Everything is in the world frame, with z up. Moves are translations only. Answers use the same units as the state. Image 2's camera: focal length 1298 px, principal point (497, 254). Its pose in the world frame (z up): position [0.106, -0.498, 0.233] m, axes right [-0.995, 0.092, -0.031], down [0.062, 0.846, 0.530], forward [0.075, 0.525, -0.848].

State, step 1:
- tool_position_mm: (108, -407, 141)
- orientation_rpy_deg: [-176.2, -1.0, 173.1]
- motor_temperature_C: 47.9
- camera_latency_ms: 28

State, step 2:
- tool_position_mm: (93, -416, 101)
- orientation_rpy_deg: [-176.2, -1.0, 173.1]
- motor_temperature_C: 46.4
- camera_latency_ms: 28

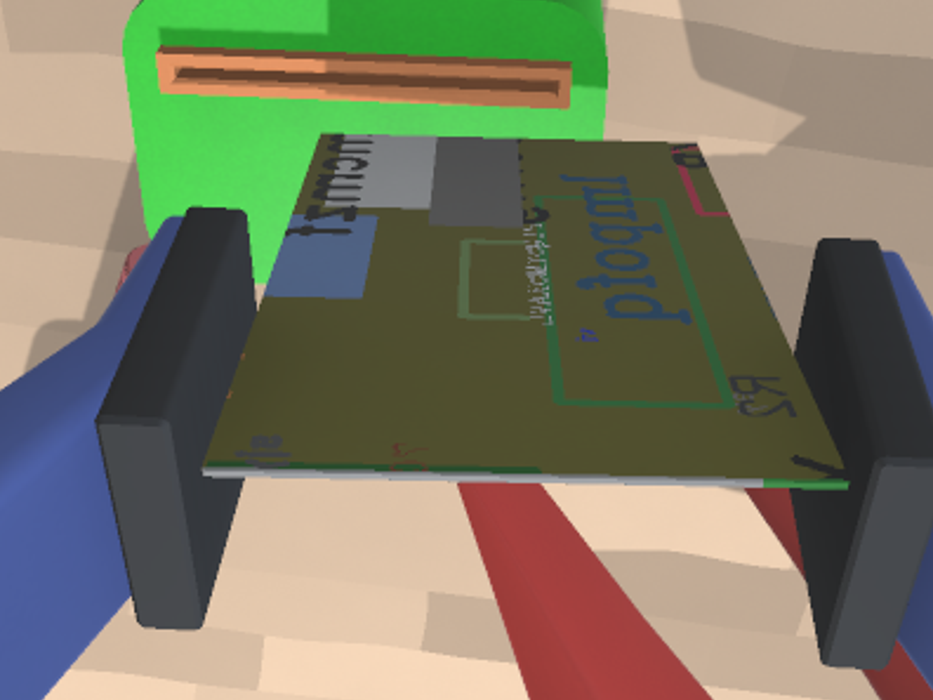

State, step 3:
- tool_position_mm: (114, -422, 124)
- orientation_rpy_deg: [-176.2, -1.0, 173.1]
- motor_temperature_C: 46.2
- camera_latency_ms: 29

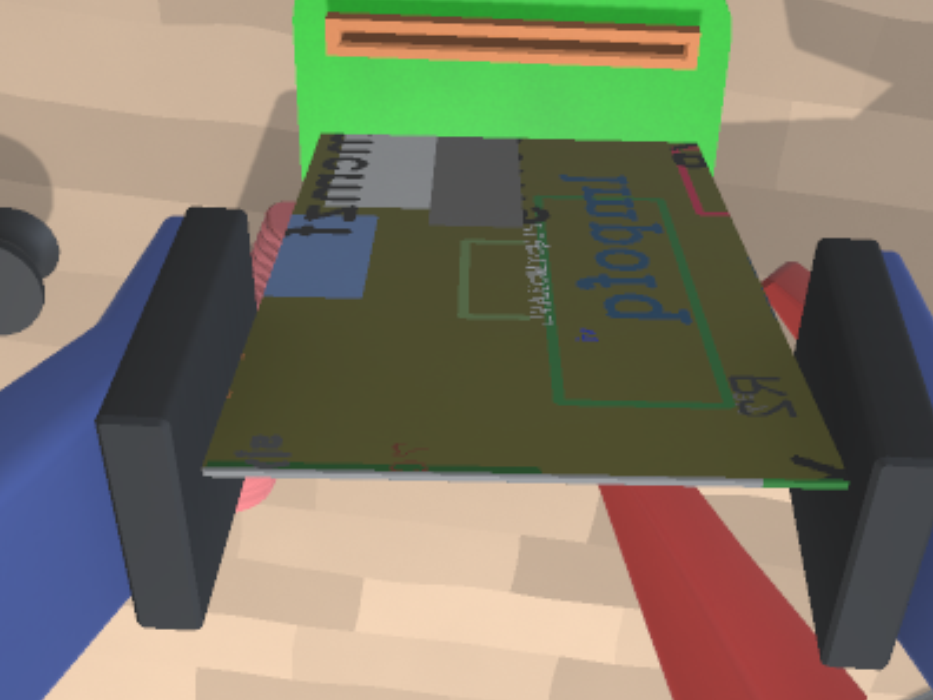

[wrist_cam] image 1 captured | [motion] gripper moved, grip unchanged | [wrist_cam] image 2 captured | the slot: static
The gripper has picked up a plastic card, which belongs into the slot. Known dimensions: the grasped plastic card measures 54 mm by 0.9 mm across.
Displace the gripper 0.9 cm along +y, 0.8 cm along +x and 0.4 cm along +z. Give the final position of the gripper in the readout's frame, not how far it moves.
(122, -413, 128)

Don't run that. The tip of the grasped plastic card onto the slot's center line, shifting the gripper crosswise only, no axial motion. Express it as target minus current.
(0, -4, 0)

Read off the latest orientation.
[-176.2, -1.0, 173.1]
